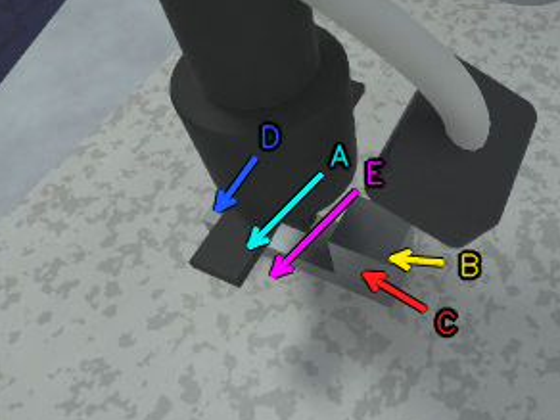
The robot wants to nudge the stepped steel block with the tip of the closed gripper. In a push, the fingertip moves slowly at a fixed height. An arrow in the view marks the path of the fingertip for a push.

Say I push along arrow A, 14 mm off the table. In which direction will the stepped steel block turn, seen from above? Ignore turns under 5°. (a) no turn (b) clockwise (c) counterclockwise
c
